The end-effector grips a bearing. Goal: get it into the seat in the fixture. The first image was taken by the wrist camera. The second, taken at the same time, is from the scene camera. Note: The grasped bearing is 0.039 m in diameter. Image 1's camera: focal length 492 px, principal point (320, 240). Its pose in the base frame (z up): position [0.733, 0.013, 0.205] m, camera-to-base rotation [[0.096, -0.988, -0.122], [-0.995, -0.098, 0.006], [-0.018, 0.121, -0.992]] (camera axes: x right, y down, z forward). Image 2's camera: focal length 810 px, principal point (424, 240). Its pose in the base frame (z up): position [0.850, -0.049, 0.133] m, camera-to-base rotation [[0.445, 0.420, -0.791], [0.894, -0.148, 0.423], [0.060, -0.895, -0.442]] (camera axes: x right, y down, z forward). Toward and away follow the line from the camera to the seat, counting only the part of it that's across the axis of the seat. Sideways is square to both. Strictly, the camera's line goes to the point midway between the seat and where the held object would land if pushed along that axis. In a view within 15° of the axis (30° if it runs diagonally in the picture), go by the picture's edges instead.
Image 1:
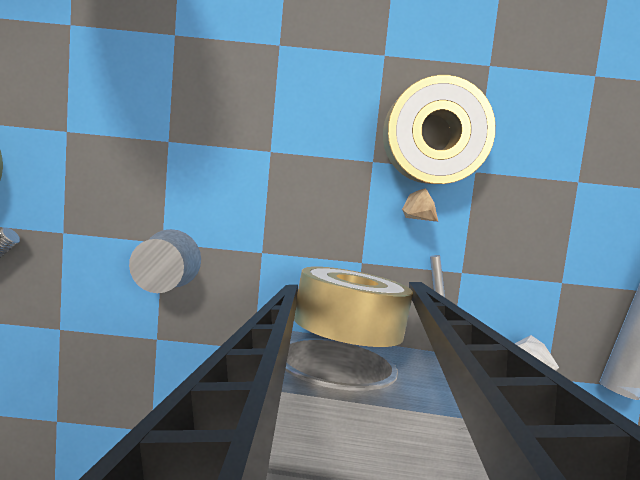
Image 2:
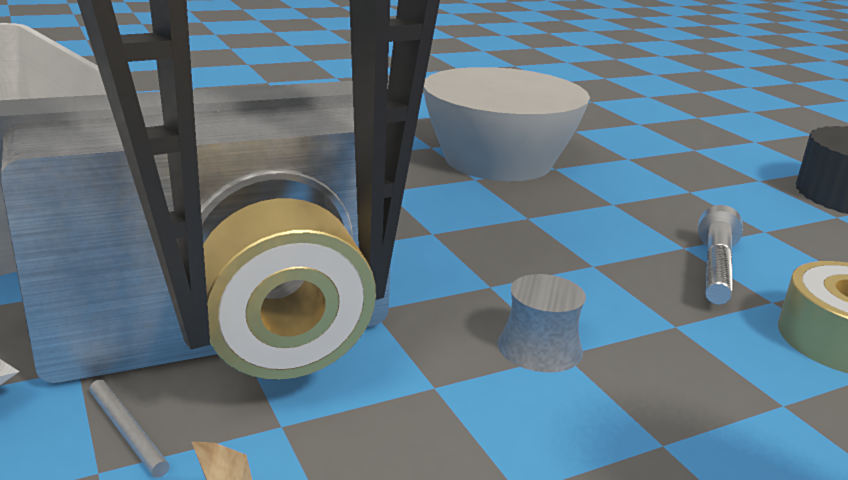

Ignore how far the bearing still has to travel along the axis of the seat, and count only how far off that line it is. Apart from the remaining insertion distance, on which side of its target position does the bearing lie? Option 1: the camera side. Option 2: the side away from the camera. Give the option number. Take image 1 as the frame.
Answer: 1

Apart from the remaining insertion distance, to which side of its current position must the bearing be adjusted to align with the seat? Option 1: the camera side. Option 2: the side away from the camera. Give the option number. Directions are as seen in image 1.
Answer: 2

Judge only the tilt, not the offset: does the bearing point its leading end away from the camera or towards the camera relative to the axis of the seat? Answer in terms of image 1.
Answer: Towards

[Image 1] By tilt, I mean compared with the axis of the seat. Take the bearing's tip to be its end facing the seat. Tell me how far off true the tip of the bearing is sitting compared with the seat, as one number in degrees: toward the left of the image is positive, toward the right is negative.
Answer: 2°

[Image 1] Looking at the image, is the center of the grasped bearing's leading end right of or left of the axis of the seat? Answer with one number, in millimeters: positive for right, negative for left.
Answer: 2.1

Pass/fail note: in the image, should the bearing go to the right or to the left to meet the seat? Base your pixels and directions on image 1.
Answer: To the left
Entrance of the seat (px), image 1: (336, 359)
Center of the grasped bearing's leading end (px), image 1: (348, 326)
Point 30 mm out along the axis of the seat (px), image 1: (349, 277)
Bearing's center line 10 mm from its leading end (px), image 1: (353, 299)
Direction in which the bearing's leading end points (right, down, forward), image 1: [-0.18, 0.98, 0.10]
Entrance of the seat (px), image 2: (272, 251)
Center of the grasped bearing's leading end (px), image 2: (277, 272)
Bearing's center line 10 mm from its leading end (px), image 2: (286, 293)
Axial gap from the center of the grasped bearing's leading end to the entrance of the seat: 12.7 mm
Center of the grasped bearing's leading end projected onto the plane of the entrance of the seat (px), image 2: (264, 249)
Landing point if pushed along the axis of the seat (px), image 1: (342, 361)

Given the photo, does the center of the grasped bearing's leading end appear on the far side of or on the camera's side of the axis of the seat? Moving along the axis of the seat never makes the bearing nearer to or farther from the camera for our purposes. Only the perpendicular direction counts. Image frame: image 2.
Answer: Camera's side

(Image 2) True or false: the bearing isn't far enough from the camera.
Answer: True
